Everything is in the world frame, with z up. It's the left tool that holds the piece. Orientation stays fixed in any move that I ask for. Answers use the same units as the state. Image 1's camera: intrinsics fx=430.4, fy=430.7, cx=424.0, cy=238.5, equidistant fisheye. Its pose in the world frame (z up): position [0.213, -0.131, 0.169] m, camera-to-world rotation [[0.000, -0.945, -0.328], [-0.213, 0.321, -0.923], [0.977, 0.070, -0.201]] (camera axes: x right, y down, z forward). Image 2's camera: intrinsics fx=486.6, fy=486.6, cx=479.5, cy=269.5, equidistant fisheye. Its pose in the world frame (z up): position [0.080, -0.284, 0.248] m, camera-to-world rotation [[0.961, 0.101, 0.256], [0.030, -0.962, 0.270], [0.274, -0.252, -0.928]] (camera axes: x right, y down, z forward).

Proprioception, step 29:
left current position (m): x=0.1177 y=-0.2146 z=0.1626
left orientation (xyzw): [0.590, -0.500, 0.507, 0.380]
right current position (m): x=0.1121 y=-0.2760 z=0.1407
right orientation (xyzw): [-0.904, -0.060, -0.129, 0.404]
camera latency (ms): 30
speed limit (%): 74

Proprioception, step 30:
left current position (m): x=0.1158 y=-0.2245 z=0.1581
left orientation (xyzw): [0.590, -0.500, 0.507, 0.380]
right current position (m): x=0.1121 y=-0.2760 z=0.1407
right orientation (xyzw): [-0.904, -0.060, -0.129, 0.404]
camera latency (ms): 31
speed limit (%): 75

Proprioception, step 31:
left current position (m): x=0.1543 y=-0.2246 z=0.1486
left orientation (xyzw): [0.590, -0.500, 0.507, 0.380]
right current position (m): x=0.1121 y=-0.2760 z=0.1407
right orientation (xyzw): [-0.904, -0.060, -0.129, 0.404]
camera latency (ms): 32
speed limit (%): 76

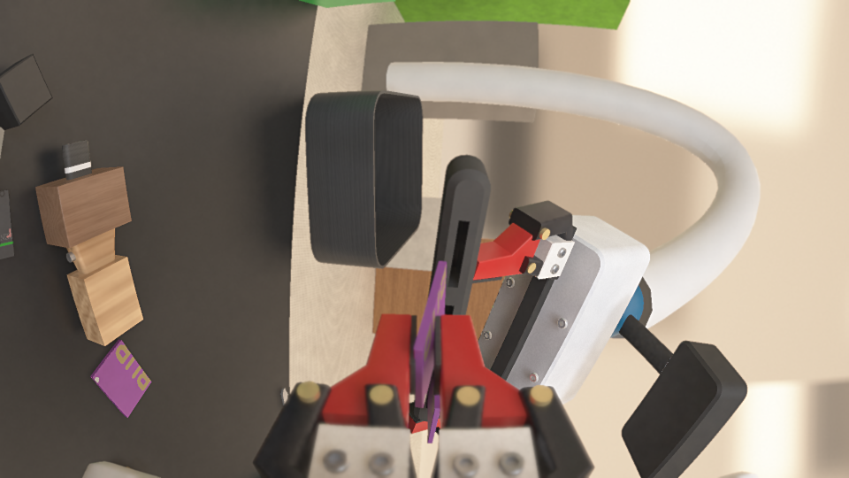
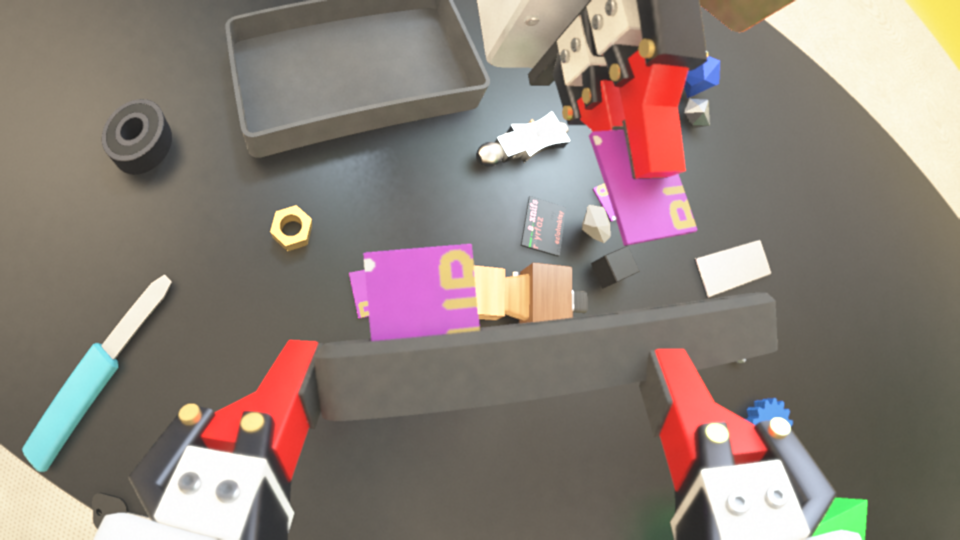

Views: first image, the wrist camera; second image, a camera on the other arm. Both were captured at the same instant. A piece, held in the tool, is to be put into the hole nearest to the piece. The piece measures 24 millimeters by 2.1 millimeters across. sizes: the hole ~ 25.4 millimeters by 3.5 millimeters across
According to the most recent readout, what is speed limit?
76%
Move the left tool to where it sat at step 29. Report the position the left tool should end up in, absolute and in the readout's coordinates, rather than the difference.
x=0.1177 y=-0.2146 z=0.1626
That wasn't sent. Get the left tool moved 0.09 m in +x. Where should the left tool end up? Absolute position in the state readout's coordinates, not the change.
x=0.2443 y=-0.2246 z=0.1486
